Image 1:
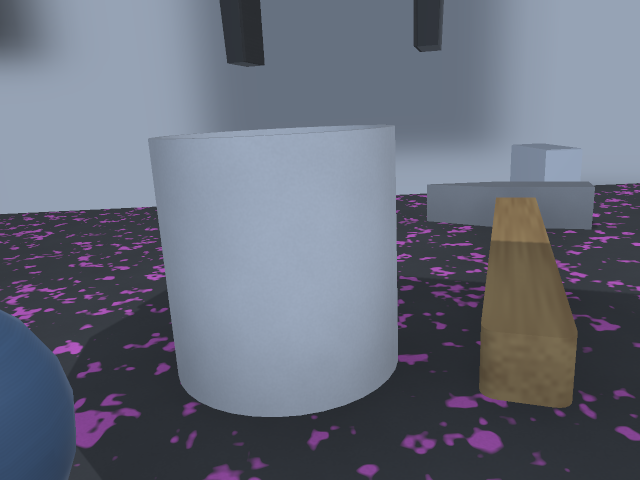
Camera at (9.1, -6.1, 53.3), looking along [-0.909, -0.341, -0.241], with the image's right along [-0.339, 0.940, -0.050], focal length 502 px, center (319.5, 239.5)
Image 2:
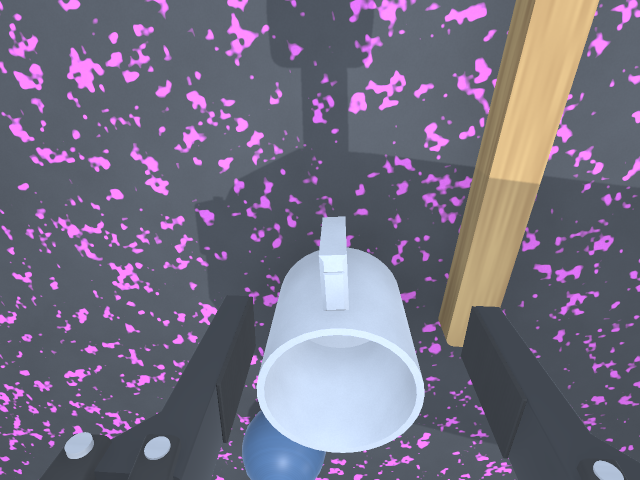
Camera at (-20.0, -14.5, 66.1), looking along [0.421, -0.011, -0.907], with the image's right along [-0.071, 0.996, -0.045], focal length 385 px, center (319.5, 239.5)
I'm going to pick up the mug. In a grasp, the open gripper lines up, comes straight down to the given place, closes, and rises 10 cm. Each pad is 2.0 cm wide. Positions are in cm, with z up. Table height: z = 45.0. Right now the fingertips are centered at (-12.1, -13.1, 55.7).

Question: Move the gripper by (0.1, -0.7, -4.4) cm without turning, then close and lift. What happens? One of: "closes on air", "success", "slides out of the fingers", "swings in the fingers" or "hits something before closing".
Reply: success

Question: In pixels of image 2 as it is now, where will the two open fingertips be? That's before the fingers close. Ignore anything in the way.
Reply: (258, 260) and (418, 266)

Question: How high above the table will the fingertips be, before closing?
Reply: 6.2 cm

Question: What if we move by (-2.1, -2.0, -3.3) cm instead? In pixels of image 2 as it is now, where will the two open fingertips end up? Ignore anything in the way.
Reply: (220, 222) and (400, 229)

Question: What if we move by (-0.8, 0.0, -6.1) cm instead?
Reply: (280, 228) and (430, 233)

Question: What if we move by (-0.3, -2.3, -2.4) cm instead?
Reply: (208, 273) and (390, 280)

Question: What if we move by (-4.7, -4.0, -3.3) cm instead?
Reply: (161, 151) and (355, 158)
